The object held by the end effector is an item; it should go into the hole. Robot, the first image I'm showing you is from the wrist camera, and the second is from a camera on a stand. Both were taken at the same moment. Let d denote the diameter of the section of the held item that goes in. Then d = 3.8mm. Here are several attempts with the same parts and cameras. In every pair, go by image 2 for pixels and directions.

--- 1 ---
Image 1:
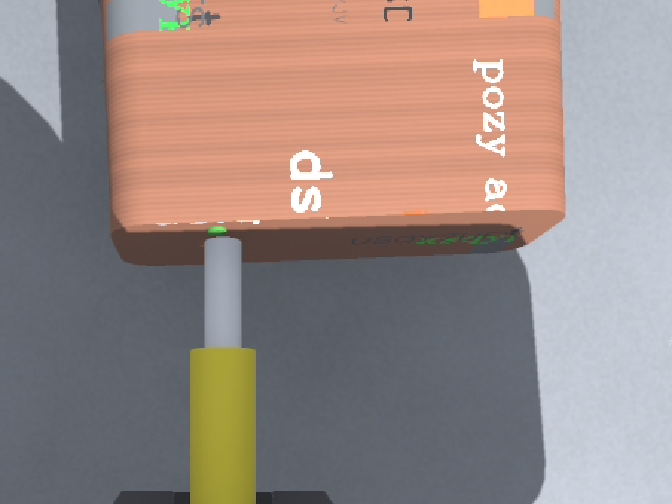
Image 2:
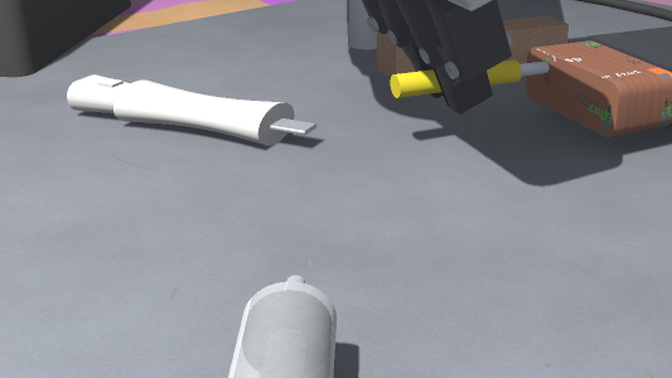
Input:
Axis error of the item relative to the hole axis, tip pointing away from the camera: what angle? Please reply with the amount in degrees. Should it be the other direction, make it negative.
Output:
-2

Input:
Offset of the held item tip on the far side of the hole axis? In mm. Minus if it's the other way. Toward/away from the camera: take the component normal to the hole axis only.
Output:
-1.8

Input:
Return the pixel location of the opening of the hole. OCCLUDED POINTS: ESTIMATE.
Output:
[546, 76]

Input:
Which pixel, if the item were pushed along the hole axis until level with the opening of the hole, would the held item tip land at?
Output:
[547, 66]

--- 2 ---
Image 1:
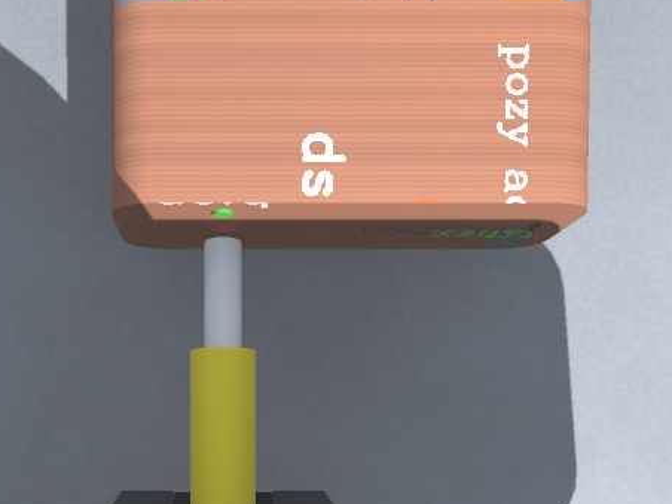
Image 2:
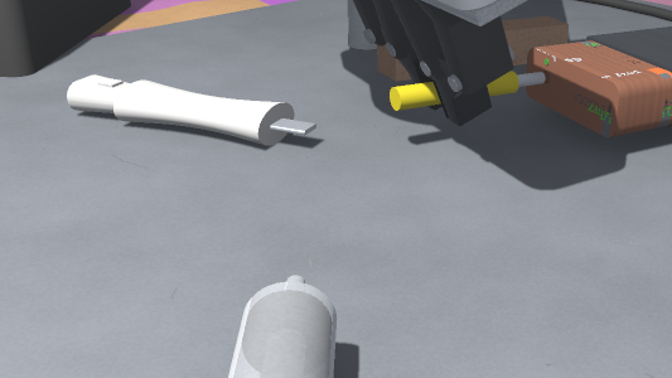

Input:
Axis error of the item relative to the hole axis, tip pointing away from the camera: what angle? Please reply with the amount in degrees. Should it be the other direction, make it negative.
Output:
0

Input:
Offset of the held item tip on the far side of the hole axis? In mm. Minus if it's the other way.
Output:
0.0

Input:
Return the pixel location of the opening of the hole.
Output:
[546, 76]

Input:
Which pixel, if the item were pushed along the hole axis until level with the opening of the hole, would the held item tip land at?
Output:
[546, 76]
